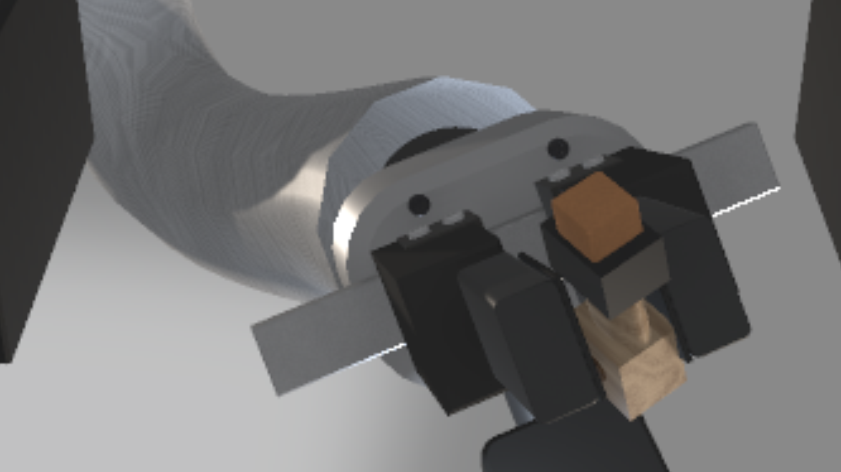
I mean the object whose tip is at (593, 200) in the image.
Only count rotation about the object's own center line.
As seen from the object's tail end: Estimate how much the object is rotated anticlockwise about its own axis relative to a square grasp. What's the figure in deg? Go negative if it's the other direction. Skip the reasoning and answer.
-14
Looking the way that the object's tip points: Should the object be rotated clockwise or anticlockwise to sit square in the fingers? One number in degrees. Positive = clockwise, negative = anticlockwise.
-14
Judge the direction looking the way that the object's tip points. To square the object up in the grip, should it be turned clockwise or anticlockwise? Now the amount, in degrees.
anticlockwise, 14°
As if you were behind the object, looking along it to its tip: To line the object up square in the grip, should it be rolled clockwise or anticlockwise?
anticlockwise
